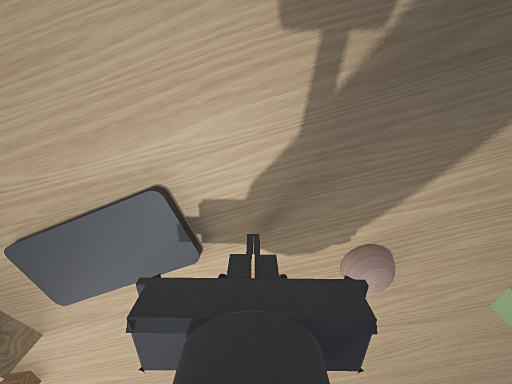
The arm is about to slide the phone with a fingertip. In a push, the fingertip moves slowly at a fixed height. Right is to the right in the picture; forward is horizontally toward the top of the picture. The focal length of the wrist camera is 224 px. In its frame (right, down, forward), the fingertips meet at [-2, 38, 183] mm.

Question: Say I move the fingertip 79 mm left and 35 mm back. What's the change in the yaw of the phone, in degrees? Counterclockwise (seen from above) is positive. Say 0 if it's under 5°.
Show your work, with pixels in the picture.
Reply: The push goes from [253, 238] to [162, 271].
In the picture, it goes mostly left.
The center of mass is at [105, 252].
The push's line passes below the center of mass.
Pushing left, below the center of mass, turns it clockwise.
Answer: -13
